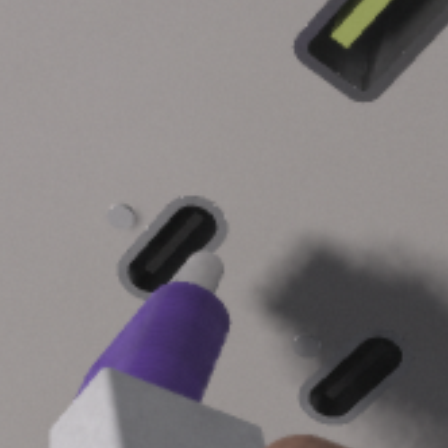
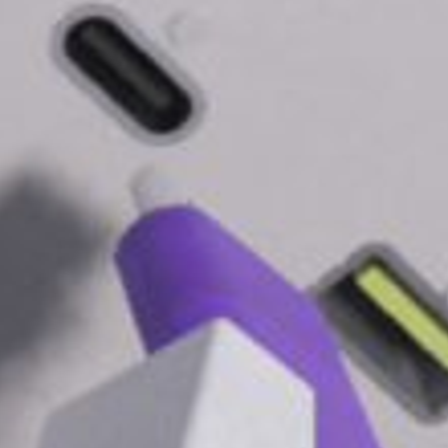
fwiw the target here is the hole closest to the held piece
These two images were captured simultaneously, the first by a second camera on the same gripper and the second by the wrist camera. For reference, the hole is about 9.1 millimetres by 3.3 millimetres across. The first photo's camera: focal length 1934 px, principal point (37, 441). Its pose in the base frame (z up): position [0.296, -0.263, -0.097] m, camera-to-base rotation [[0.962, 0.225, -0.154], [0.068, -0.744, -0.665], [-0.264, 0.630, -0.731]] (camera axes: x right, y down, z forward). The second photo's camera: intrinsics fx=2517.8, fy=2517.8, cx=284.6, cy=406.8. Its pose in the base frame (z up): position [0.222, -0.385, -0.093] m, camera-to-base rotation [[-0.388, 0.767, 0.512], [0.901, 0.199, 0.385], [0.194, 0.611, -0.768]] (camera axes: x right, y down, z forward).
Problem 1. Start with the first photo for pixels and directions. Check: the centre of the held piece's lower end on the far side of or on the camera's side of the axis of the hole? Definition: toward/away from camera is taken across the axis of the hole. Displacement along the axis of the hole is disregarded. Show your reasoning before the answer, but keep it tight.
The first photo: tip at (183, 292), hole at (171, 249)
The second photo: tip at (189, 212), hole at (128, 76)
Let g be the gap along the axis, d the offset away from the first photo's camera, and s the offset to the right in the first photo
s ≈ 1.8 mm
In the first photo it looks 2.4 mm out along the axis: 0.59 g + 0.81 d - 0.01 s = 2.4
In the second photo it looks 7.6 mm out along the axis: 0.52 g - 0.6 d + 0.6 s = 7.6
Solving: g = 8.7 mm, d = -3.3 mm
=> camera's side
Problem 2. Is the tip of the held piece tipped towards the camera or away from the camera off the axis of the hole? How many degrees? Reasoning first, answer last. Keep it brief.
If it were straight, the held piece would be seen about 37° from end-on
It's seen about 36° from end-on
Its back end leans 37 - 36 = 1° towards the camera, so its tip points away from the camera
=> away, 1°
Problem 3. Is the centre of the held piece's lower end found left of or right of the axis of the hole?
right
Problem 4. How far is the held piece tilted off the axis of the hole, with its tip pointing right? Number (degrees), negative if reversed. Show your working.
Tip at (183, 292)
10 mm back along its center line: (146, 376)
If it were straight, that would be at (150, 381)
The difference has a component of 6.0 px left
At about 15.69 px/mm, that's 6.0 / 15.69 = 0.4 mm
Its back end leans asin(0.4 / 10) = 2° that way, so its tip points right
=> 2
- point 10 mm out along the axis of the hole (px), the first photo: (140, 330)
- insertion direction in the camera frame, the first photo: [0.26, -0.63, 0.73]
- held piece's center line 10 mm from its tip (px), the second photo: (232, 321)
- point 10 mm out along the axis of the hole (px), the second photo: (157, 176)
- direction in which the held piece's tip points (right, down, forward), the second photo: [-0.24, -0.59, 0.77]
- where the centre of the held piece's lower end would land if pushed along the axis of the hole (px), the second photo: (163, 125)
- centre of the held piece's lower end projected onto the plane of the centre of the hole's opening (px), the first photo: (208, 223)
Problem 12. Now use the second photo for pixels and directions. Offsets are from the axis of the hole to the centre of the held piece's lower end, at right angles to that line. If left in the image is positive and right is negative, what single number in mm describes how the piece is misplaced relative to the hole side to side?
-1.1 mm
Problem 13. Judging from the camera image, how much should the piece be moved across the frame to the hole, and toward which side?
1.1 mm toward the left
